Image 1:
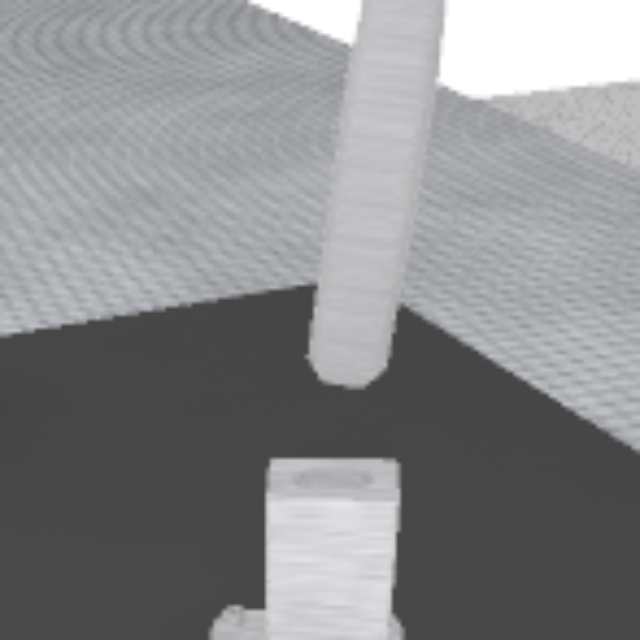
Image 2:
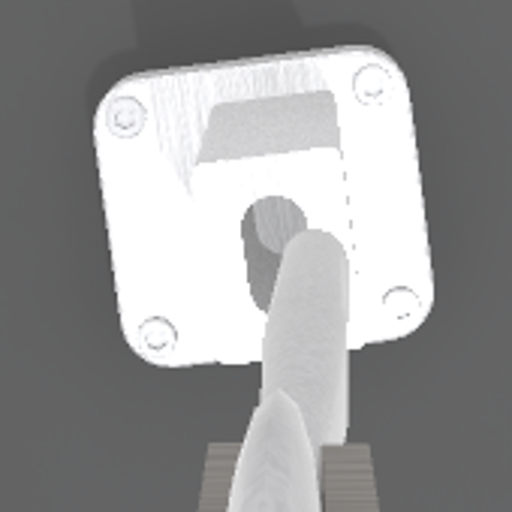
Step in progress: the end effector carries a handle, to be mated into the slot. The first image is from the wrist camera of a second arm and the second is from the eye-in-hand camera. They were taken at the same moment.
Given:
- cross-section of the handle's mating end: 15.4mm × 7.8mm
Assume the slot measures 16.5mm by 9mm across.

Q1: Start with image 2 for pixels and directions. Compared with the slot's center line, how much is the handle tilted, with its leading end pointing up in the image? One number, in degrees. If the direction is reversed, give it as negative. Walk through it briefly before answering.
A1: Leading end at (316, 289)
50 mm back along its center line: (306, 371)
If it were straight, that would be at (317, 425)
The difference has a component of 53.5 px up in the image
At about 10.35 px/mm, that's 53.5 / 10.35 = 5.2 mm
Its tail end leans asin(5.2 / 50) = 6° that way, so its leading end points down in the image
=> -6
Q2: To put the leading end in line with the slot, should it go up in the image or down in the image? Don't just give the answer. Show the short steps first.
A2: Leading end at (316, 289), slot at (278, 256)
Gap along the axis ≈ 23.3 mm
Pushed straight in, it lands at (315, 243)
Its miss has a component of 13.5 px up in the image
Scale that way ≈ 7.45 px/mm
Offset = 13.5 / 7.45 = 1.8 mm
=> down
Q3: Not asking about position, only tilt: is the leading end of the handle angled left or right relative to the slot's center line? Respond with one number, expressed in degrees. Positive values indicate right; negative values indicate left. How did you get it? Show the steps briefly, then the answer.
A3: Leading end at (316, 289)
50 mm back along its center line: (306, 371)
If it were straight, that would be at (317, 425)
The difference has a component of 11.3 px left
At about 10.66 px/mm, that's 11.3 / 10.66 = 1.1 mm
Its tail end leans asin(1.1 / 50) = 1° that way, so its leading end points right
=> 1
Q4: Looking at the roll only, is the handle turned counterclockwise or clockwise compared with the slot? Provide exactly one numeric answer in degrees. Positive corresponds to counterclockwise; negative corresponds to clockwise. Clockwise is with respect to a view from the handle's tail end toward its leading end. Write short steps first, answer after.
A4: Across its leading end, its midline runs from (296, 288) to (335, 289)
Matched to the slot, that would run from (296, 291) to (335, 286)
So it's rolled about 8° clockwise
=> -8
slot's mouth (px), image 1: (333, 479)
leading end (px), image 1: (343, 381)
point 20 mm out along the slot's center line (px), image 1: (337, 387)
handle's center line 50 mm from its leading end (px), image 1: (388, 100)
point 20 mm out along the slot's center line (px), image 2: (275, 296)
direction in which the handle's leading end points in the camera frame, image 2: [0.03, -0.01, 1.00]
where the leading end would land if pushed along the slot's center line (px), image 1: (338, 489)
